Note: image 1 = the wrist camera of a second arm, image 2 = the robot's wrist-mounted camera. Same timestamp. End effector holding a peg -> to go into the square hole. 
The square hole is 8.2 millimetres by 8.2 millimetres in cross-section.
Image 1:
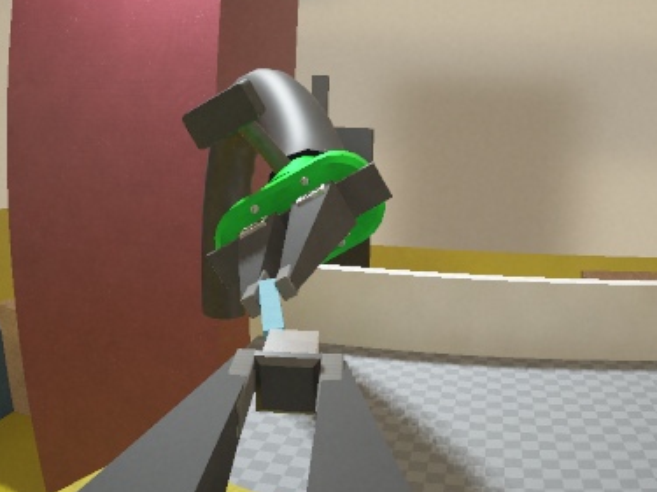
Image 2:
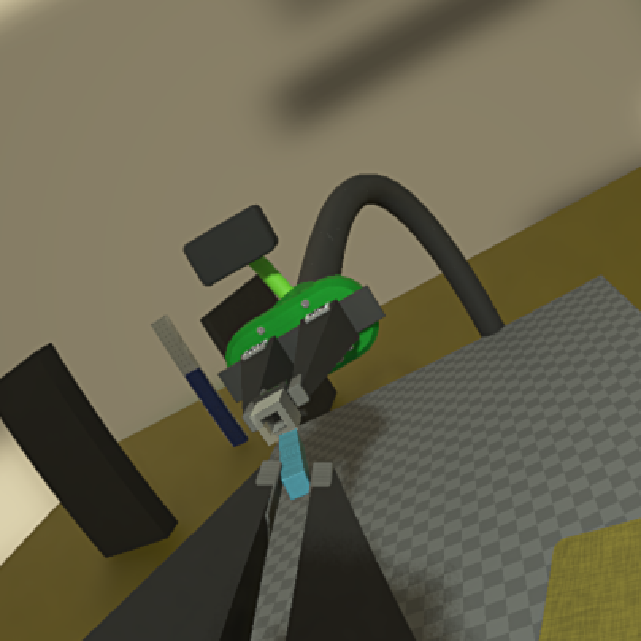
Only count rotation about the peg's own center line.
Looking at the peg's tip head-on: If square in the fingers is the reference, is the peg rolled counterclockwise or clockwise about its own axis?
Clockwise
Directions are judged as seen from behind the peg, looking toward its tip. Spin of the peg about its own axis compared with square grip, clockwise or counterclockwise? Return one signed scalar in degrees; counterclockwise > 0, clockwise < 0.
22
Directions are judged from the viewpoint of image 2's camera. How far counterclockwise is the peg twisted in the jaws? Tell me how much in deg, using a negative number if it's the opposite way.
22
